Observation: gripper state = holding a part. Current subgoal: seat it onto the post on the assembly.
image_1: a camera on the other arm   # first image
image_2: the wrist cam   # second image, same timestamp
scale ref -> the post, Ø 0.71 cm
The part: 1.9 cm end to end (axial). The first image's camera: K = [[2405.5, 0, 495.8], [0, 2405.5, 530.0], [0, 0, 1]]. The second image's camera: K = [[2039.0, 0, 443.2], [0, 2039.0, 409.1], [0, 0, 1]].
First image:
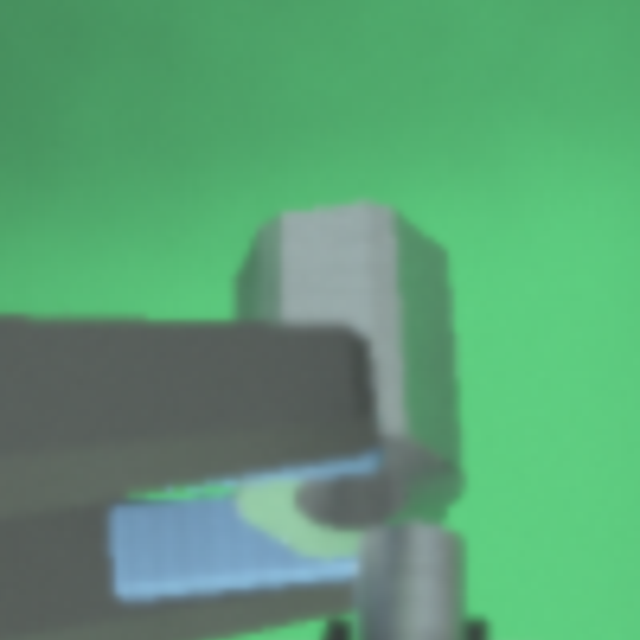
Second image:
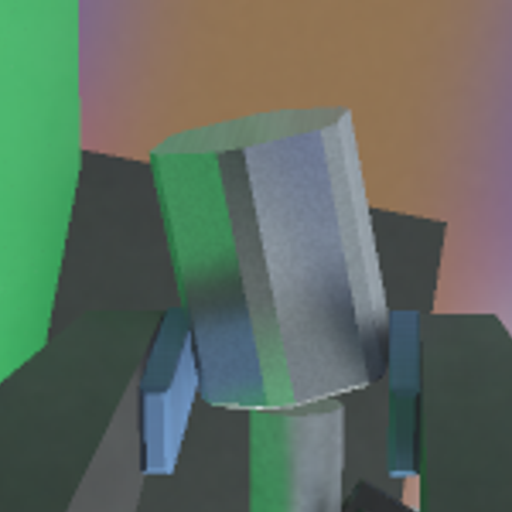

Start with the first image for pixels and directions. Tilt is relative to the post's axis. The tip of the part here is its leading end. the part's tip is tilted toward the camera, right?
yes
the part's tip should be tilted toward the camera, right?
no
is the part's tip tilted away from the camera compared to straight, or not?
no
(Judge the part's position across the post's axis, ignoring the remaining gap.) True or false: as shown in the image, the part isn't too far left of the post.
False
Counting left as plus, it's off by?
4 mm
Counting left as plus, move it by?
-4 mm
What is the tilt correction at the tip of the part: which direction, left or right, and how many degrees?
Left, 3°
